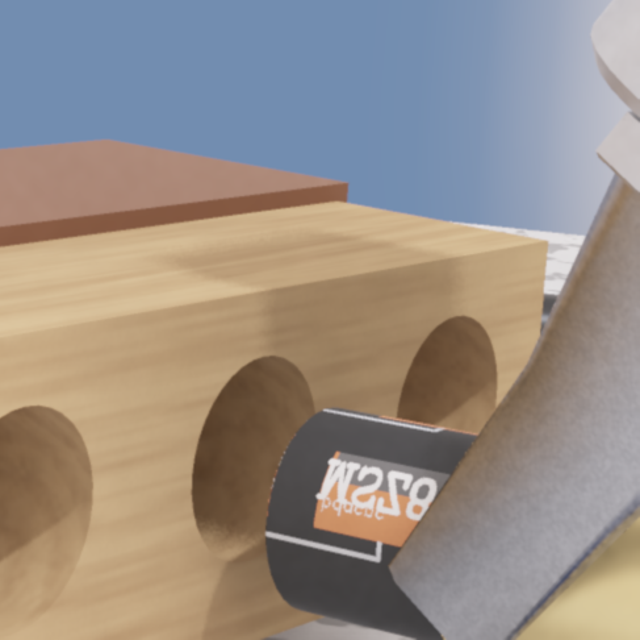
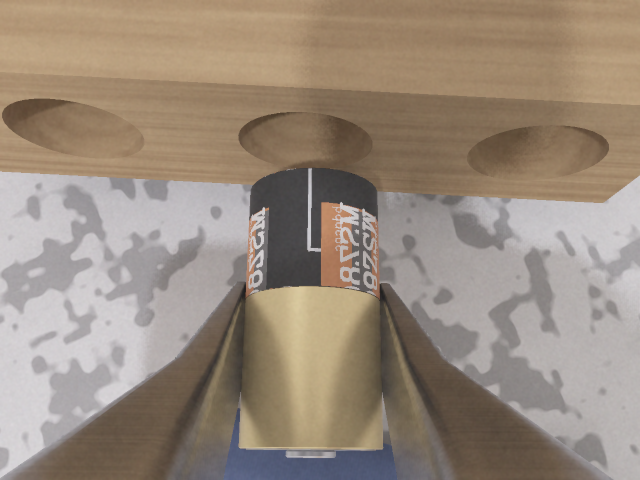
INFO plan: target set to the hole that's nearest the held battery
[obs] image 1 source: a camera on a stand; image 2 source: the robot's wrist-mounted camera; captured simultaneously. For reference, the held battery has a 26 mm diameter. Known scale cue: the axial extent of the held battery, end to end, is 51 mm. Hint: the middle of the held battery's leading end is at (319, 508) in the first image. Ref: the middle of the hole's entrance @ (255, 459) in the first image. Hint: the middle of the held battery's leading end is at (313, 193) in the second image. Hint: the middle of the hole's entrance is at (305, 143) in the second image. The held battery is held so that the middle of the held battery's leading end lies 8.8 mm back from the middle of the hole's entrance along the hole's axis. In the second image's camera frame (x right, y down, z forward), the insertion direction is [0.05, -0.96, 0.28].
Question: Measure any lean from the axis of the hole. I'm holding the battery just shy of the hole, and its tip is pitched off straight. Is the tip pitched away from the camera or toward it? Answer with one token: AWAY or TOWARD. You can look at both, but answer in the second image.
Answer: AWAY

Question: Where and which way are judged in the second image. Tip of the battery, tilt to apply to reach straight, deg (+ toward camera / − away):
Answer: 3°

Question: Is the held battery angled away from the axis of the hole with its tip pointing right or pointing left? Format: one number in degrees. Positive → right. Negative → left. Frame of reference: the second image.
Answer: -2

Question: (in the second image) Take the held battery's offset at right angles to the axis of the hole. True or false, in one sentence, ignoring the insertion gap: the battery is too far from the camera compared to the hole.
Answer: True, it is too far from the camera.

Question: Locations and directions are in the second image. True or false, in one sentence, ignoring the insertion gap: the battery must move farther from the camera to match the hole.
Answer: False, it must not move farther from the camera.
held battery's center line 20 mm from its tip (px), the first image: (460, 539)
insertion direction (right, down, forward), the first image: [-0.73, -0.13, 0.67]
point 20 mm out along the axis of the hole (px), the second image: (299, 238)
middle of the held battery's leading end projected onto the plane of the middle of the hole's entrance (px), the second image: (316, 153)
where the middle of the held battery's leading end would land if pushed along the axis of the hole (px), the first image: (262, 492)
